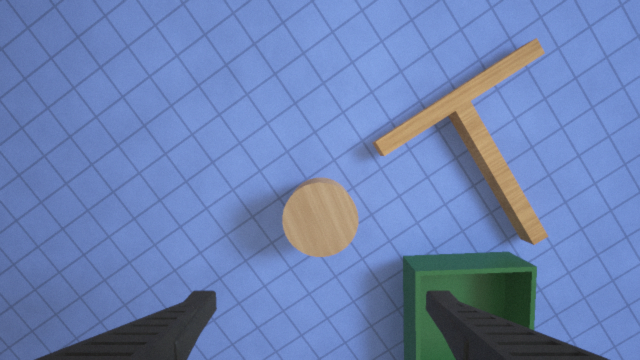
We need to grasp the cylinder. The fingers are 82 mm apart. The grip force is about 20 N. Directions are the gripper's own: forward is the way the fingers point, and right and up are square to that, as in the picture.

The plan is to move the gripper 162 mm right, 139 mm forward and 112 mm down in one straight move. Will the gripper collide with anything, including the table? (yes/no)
yes
